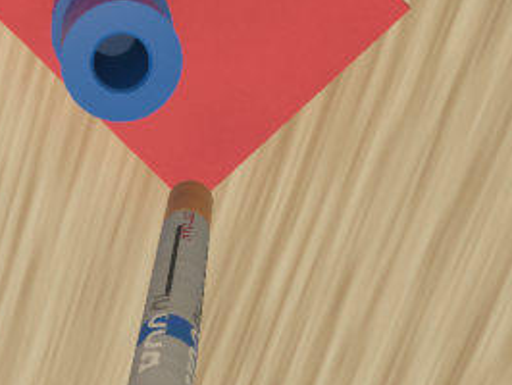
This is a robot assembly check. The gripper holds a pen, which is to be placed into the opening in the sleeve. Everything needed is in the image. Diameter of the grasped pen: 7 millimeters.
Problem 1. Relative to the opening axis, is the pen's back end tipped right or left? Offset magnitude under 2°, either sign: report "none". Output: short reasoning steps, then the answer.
Leading end at [190, 199]
50 mm back along its center line: [164, 363]
If it were straight, that would be at [244, 335]
The difference has a component of 77.5 px left
At about 9.05 px/mm, that's 77.5 / 9.05 = 8.6 mm
Its back end leans asin(8.6 / 50) = 10° that way, so its leading end points right
Answer: left

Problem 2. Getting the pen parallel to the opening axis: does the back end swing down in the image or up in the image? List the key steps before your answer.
Leading end at [190, 199]
50 mm back along its center line: [164, 363]
If it were straight, that would be at [244, 335]
The difference has a component of 32.2 px down in the image
At about 8.24 px/mm, that's 32.2 / 8.24 = 3.9 mm
Its back end leans asin(3.9 / 50) = 4° that way, so its leading end points up in the image
Answer: up

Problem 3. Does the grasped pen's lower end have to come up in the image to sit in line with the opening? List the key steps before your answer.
Leading end at [190, 199], opening at [121, 62]
Gap along the axis ≈ 7.3 mm
Pushed straight in, it lands at [185, 185]
Its miss has a component of 123.3 px down in the image
Scale that way ≈ 6.1 px/mm
Offset = 123.3 / 6.1 = 20.2 mm
Answer: yes

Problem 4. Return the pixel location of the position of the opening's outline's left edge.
[93, 62]

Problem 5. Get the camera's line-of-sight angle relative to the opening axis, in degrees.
10°

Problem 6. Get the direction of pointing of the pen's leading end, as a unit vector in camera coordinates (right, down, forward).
[0.17, -0.38, 0.91]
